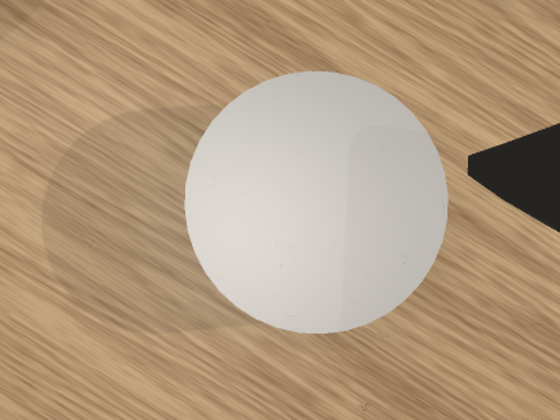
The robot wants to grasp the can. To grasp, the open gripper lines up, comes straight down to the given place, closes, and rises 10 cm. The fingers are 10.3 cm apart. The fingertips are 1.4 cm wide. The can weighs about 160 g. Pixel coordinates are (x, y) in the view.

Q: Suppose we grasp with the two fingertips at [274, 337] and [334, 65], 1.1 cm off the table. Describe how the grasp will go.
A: It's held firmly, and lifts cleanly.
